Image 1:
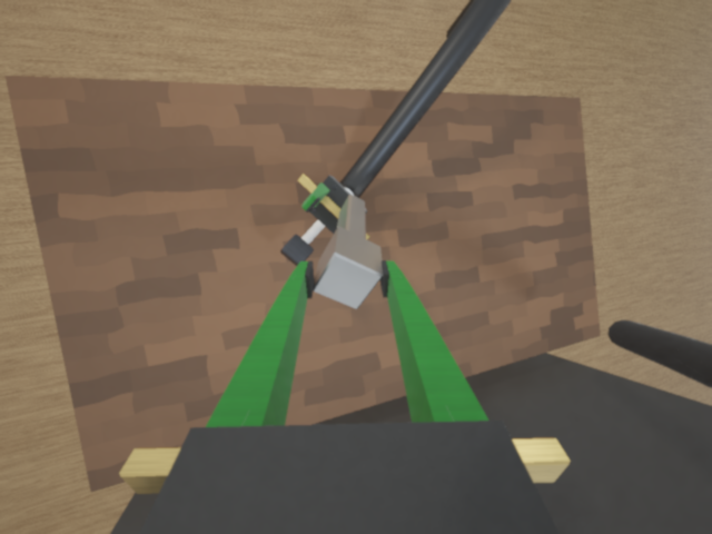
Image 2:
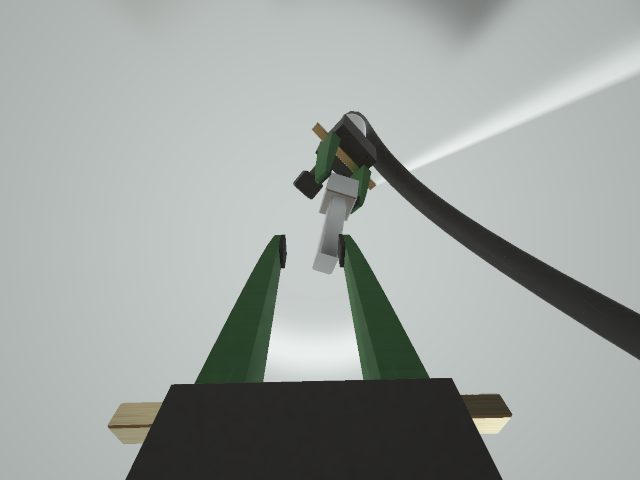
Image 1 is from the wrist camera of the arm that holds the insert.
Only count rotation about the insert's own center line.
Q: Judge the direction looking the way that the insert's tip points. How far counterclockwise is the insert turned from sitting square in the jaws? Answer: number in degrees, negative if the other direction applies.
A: -28
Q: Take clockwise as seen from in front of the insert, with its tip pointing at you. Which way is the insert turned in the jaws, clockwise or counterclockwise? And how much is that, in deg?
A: counterclockwise, 28°
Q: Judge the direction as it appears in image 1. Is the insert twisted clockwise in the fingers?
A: yes
